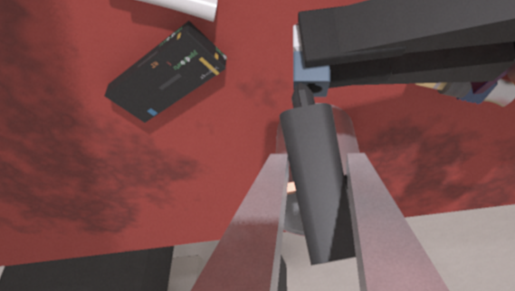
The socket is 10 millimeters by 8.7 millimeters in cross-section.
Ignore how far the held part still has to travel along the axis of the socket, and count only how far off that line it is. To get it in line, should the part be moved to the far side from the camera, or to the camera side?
To the far side from the camera, 4.4 mm.
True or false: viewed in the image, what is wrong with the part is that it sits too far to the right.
False
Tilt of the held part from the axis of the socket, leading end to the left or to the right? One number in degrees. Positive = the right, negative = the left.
-10
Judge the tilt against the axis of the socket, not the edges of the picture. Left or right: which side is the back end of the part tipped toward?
Right
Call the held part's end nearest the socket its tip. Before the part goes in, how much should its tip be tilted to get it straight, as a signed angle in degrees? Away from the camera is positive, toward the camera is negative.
-4°
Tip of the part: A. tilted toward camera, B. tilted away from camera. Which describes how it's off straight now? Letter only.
B
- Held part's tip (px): (300,86)
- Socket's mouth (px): (310,89)
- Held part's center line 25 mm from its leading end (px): (312,148)
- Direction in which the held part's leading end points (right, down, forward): [-0.18, -0.96, 0.21]
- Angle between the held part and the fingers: 45°
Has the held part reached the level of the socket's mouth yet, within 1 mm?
Yes
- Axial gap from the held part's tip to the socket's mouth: 0.6 mm
